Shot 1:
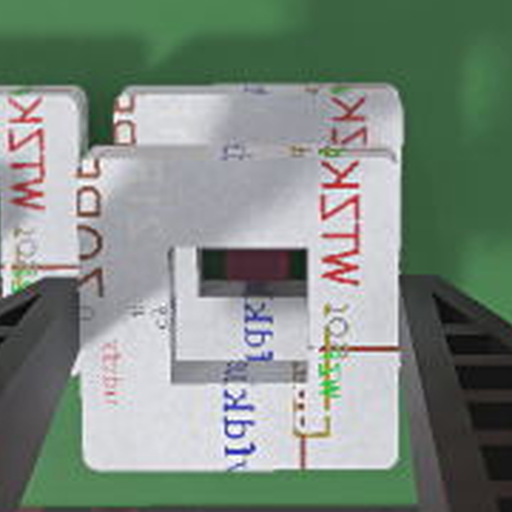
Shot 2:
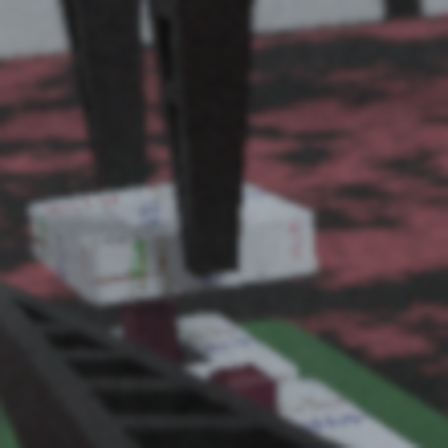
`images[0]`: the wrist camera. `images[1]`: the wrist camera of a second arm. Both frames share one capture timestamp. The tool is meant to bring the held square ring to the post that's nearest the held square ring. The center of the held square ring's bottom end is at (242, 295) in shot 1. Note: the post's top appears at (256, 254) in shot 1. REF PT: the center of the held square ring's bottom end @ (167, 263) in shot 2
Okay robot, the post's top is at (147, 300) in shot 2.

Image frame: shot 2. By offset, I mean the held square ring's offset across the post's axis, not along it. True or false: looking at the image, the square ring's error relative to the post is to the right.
True
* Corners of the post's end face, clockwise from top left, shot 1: (232, 231), (278, 231), (279, 276), (233, 276)
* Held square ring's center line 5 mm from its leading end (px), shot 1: (240, 307)
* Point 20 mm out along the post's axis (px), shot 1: (248, 300)
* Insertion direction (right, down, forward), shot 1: [0.01, -0.16, 0.99]
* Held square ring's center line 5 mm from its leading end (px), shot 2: (164, 231)
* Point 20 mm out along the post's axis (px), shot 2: (135, 171)
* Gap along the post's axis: 5.6 mm
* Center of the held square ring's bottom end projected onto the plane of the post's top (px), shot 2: (170, 299)
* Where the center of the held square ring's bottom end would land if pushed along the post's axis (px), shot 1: (244, 282)

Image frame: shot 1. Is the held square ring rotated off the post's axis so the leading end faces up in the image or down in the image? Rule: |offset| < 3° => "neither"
neither

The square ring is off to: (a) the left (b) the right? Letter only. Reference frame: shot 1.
a

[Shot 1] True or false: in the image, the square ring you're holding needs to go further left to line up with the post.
False
